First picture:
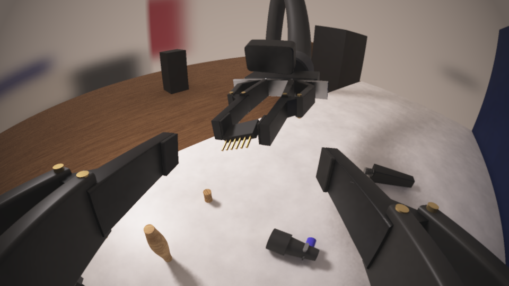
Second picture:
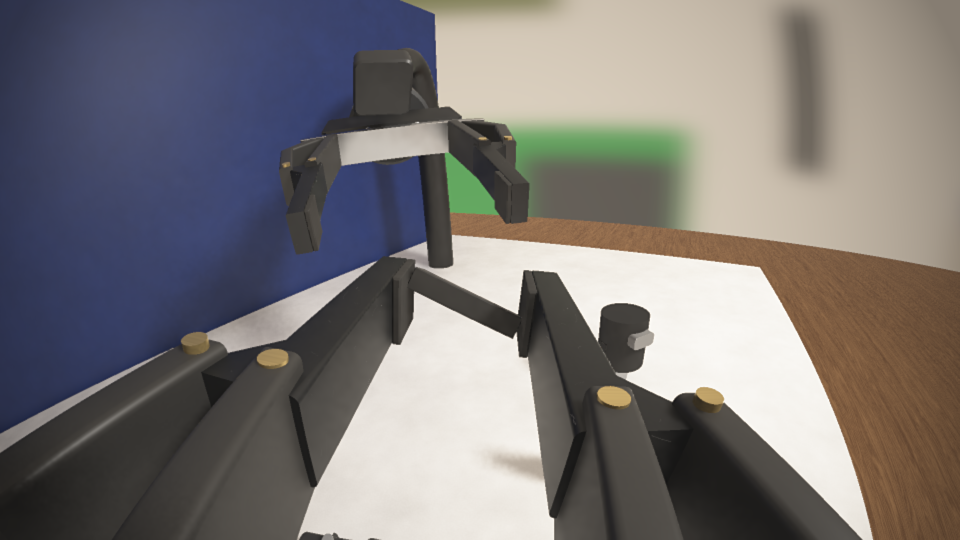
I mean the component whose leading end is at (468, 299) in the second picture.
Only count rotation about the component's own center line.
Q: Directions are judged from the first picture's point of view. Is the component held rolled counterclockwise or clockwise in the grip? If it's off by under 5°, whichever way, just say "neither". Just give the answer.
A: counterclockwise
